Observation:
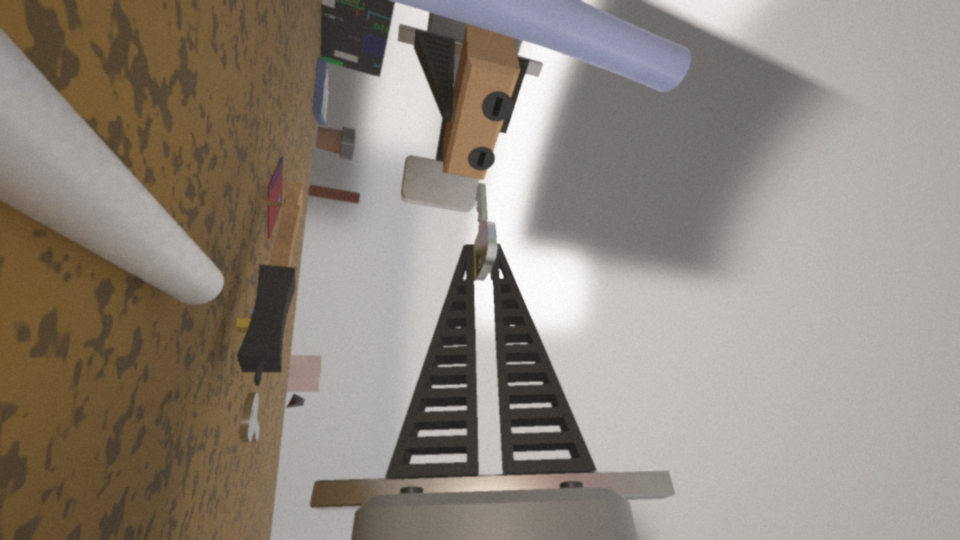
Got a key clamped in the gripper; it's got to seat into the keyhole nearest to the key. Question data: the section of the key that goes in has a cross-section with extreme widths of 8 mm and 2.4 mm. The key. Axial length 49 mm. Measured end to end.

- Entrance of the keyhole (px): [481, 158]
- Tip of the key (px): [480, 185]
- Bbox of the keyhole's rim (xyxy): [476, 150, 486, 166]
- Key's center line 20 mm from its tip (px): [481, 216]
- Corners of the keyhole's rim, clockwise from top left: [480, 150], [486, 152], [482, 166], [476, 165]
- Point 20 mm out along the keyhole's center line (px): [483, 184]
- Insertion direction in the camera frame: [-0.03, -0.78, 0.62]
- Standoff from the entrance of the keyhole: 26.3 mm
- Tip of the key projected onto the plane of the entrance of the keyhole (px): [478, 151]

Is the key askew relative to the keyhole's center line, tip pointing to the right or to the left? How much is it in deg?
0.0°

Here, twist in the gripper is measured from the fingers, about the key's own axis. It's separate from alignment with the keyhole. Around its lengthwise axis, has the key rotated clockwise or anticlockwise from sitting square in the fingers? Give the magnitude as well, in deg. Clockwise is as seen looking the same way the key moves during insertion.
19.0° clockwise

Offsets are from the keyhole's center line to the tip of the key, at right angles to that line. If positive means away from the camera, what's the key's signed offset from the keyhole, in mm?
-4.2 mm

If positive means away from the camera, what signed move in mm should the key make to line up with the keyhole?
+4.2 mm
